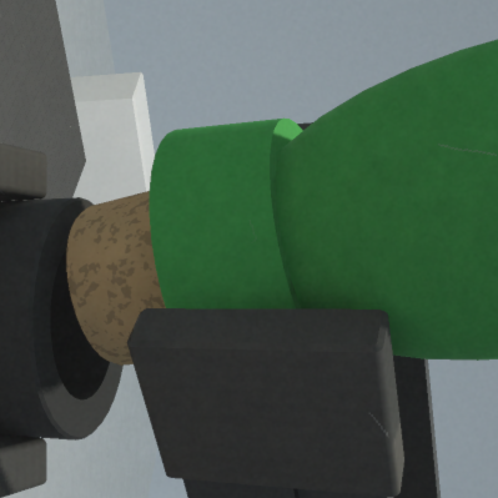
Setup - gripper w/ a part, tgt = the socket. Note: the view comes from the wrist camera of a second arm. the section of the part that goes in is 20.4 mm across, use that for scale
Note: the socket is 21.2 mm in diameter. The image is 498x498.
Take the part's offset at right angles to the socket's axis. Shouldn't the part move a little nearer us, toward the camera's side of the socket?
No
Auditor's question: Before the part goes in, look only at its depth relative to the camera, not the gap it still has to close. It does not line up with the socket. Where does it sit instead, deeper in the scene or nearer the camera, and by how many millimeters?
Nearer the camera, 3.5 mm
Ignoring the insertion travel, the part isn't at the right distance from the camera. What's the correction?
Move it farther from the camera.
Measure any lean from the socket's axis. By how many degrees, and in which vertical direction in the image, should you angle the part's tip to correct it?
10° up
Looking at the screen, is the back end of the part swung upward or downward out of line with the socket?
upward
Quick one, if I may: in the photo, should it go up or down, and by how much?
Down, 4.1 mm
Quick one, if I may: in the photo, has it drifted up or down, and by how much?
Up, 4.1 mm
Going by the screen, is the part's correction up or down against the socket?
The correction is down on the screen.
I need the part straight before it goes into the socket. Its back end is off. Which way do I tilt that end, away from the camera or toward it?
Away from the camera.
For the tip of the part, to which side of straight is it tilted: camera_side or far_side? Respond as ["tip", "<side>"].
["tip", "far_side"]
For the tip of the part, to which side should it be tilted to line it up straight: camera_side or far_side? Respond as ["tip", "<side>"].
["tip", "camera_side"]
